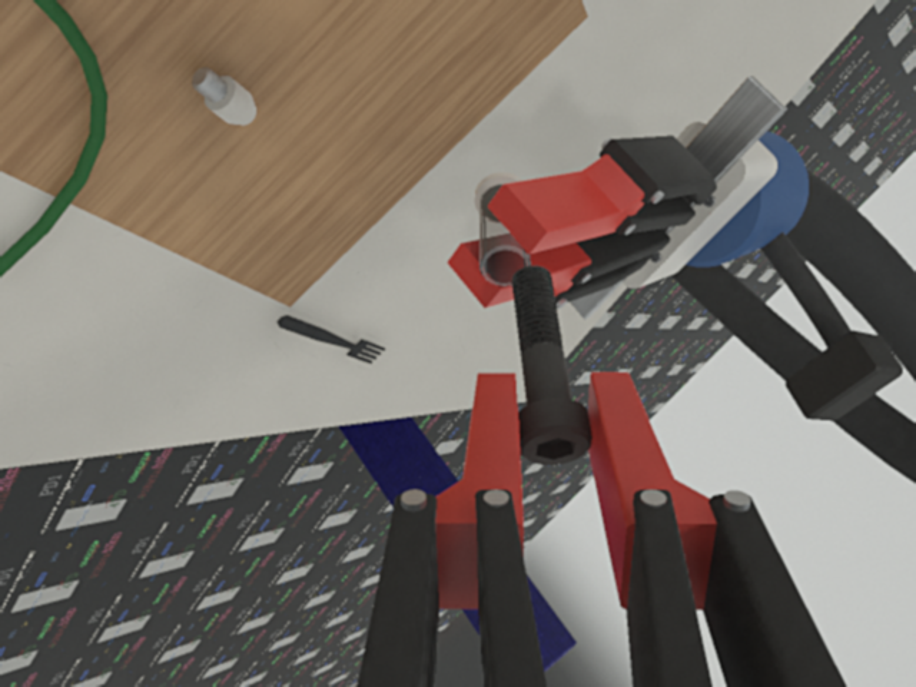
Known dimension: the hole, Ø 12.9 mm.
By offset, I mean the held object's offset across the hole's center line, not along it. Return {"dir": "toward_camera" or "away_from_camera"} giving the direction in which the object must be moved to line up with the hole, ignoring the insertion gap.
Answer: {"dir": "away_from_camera"}
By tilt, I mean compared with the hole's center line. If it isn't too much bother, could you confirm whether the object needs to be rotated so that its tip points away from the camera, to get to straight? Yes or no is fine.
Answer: Yes
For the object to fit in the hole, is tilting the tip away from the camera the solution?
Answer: Yes
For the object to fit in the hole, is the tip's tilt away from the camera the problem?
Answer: No
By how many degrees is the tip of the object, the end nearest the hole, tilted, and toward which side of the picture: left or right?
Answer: 3° to the left
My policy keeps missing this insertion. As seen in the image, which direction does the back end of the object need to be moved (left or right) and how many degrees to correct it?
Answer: Left, 3 degrees
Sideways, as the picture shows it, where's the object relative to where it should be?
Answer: Too far right
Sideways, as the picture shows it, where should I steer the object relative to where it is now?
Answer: Further left
